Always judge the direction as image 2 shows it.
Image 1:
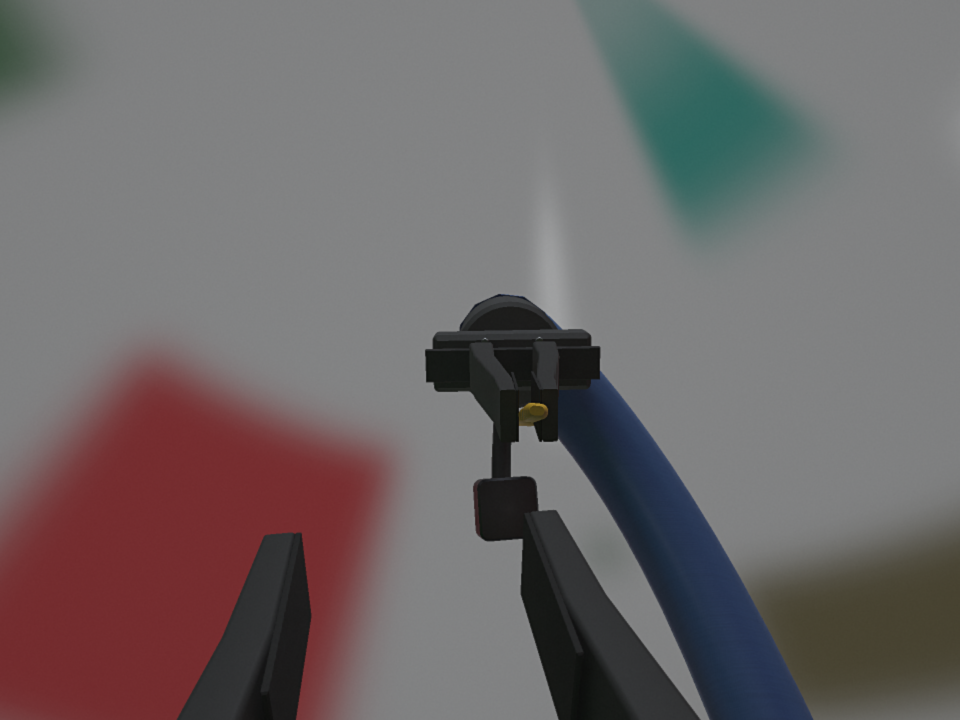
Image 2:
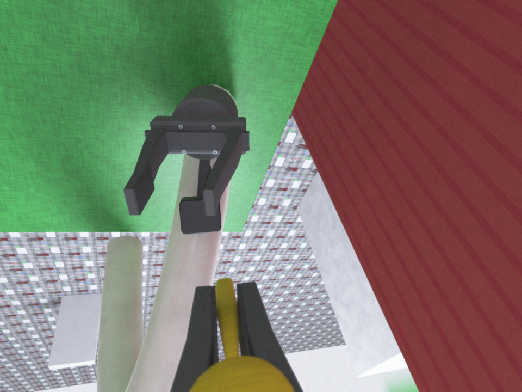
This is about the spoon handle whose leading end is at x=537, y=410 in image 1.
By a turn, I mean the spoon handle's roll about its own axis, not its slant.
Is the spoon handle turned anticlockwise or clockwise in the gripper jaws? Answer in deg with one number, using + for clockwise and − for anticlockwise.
-6
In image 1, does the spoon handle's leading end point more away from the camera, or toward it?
Toward
